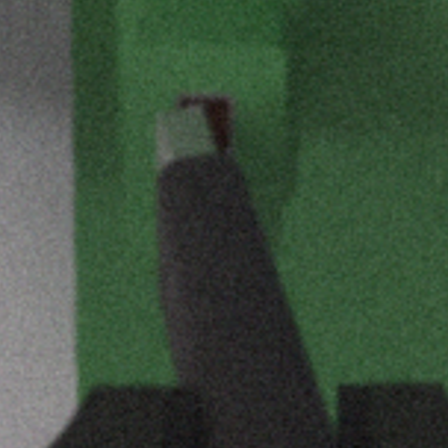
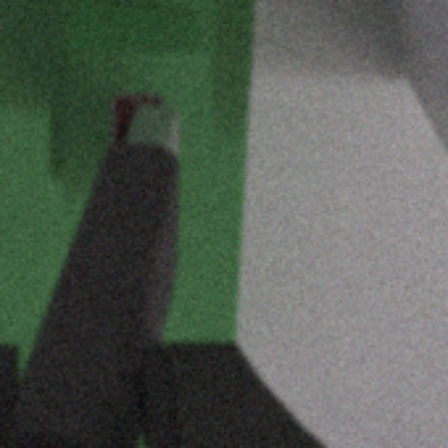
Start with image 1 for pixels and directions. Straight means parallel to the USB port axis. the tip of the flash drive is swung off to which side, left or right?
left

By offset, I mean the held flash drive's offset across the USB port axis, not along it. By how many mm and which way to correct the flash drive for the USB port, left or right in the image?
2 mm right
